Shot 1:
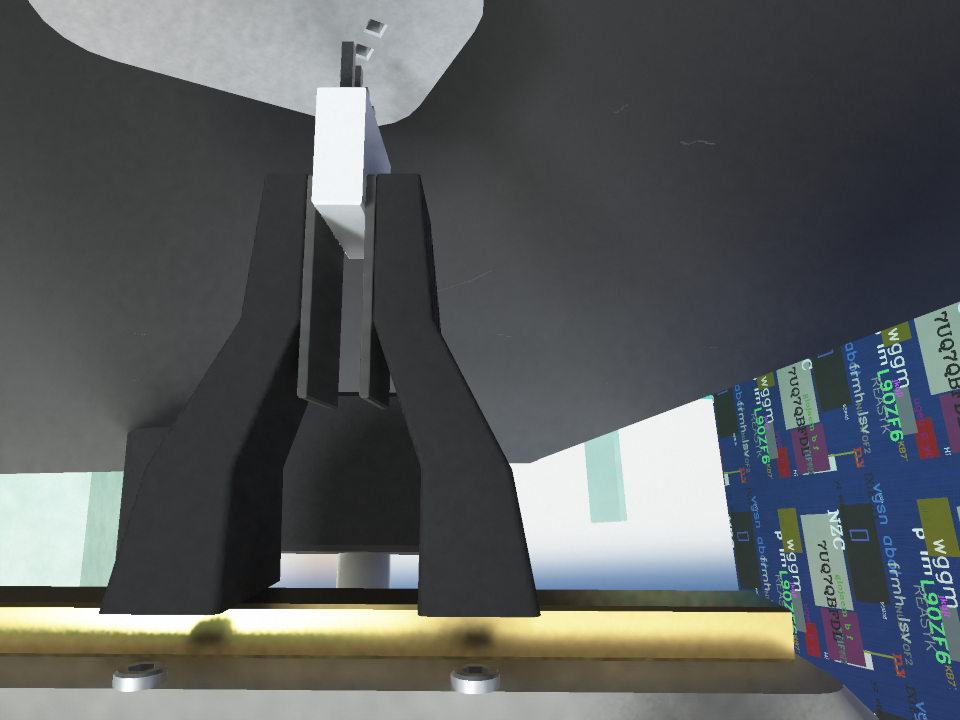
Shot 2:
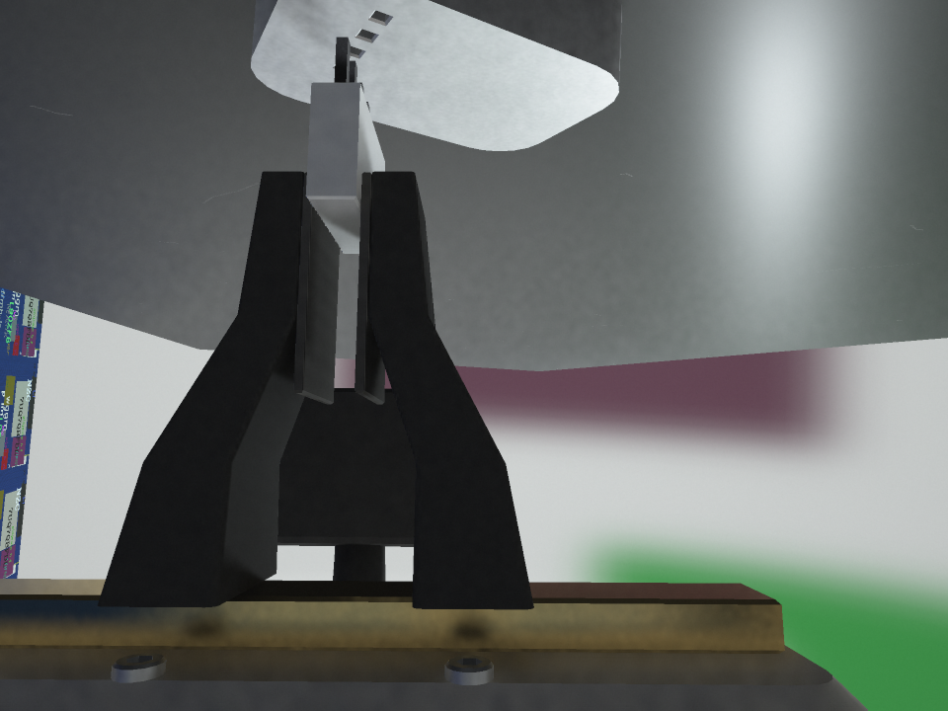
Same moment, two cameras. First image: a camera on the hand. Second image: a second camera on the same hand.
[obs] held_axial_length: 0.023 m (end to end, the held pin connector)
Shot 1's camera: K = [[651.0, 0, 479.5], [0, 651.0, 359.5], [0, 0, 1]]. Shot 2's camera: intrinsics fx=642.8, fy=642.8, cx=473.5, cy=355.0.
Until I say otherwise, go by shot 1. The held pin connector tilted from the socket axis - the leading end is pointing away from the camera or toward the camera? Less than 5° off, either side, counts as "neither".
Toward

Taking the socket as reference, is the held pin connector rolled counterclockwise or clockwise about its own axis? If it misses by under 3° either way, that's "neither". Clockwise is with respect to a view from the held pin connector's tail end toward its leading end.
Counterclockwise

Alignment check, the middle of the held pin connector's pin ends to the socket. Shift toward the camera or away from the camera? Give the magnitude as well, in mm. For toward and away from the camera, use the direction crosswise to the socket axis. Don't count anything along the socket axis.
1 mm away

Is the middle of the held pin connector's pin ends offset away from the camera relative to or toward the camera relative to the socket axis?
Toward

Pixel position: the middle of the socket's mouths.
x=356, y=63

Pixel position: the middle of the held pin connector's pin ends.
x=360, y=79

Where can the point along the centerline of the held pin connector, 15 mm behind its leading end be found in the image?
x=356, y=179

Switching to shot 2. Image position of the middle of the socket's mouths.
x=360, y=44

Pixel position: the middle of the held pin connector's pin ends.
x=354, y=75

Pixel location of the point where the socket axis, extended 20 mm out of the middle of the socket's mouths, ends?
x=350, y=183

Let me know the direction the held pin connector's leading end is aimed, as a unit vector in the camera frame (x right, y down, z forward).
[0.00, -0.99, 0.16]

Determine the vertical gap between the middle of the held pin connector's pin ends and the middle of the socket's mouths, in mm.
4

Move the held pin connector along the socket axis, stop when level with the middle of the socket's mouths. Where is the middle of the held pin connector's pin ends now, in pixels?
x=356, y=49

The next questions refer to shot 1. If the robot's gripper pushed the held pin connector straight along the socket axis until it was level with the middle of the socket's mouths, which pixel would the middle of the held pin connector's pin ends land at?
x=360, y=56

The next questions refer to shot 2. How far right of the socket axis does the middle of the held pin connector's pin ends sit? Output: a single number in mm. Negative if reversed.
-1
